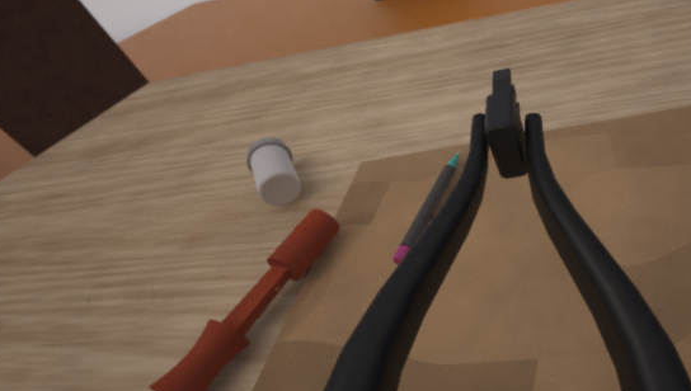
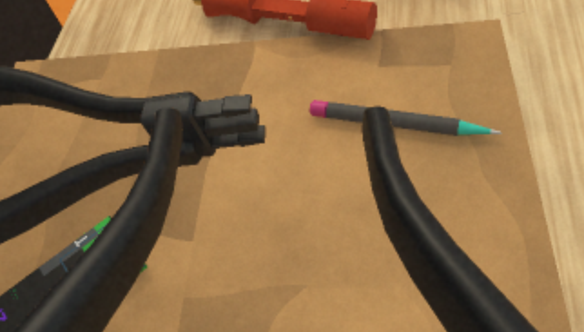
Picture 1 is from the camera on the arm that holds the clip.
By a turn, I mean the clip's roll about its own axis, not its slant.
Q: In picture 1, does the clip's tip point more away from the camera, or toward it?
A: away

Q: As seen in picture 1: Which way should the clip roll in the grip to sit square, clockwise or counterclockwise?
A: clockwise

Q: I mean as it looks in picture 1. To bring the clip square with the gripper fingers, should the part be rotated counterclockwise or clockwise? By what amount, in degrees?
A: clockwise, 13°

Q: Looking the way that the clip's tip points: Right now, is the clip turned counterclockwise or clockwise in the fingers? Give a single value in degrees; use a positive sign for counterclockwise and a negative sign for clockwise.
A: 13

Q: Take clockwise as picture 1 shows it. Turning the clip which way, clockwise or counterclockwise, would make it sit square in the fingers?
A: clockwise
